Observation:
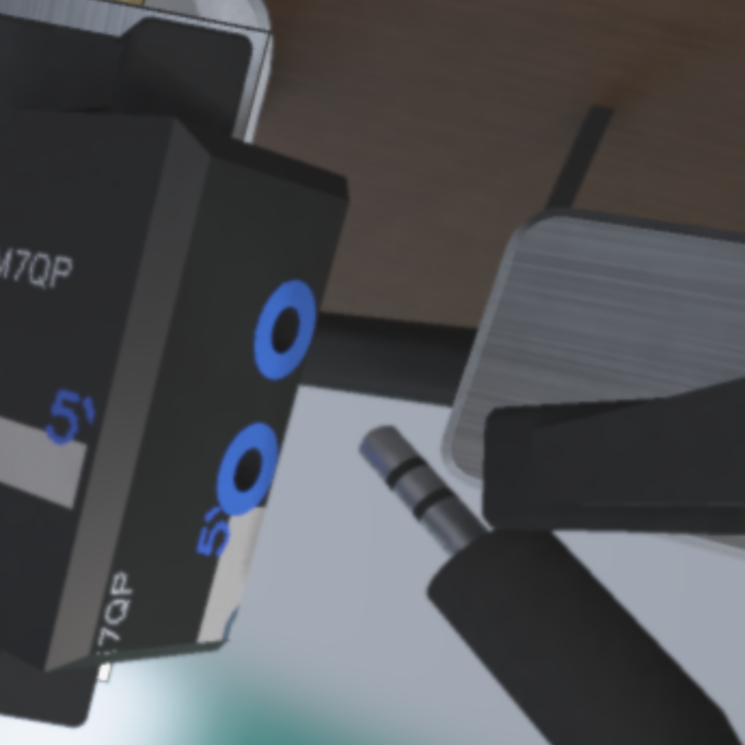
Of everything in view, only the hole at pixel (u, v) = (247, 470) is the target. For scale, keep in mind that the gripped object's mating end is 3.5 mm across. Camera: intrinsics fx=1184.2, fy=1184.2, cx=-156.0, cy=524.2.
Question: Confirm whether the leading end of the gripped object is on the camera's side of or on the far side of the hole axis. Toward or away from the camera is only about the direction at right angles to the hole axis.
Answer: far side

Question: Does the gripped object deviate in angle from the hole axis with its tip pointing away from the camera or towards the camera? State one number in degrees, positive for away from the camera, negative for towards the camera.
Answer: 3

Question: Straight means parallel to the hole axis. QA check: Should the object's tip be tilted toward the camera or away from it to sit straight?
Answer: The tip should be tilted 3° toward the camera.
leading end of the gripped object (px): (373, 436)
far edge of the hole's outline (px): (260, 473)
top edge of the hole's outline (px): (255, 447)
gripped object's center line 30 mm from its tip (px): (638, 734)
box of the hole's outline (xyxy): [233, 447, 262, 492]
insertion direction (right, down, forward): [-0.60, -0.29, 0.75]
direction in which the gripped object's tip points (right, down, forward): [-0.35, -0.73, 0.59]
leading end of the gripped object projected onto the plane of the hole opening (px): (298, 417)
